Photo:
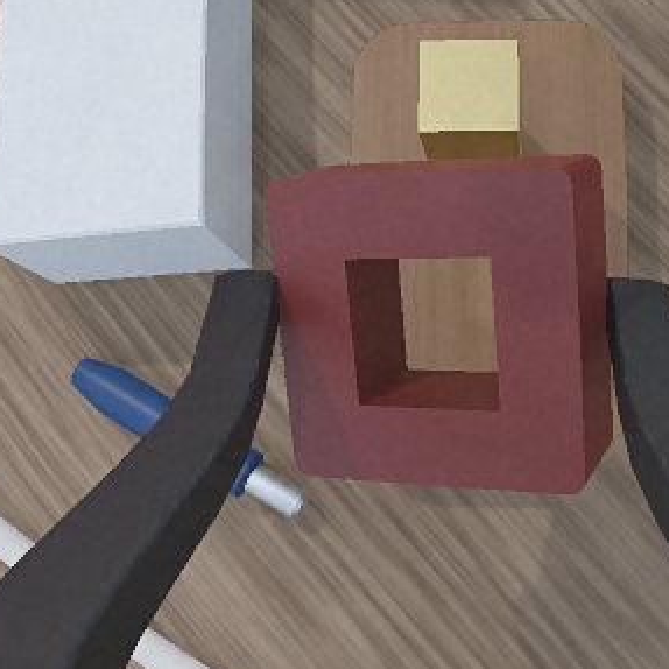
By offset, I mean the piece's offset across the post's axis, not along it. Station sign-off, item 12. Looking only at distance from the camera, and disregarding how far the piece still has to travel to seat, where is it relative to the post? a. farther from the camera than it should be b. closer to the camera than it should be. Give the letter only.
b

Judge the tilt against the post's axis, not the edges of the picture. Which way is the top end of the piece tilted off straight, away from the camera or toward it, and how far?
Toward the camera, 21 degrees

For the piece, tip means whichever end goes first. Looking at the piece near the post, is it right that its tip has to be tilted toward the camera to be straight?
Yes

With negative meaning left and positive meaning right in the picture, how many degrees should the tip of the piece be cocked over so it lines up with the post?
-20°

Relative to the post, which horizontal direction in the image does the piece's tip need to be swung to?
Left

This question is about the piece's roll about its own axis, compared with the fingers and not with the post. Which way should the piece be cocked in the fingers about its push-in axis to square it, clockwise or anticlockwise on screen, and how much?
clockwise, 6°

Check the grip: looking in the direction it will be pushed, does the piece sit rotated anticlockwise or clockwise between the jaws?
It sits rotated anticlockwise between the jaws.
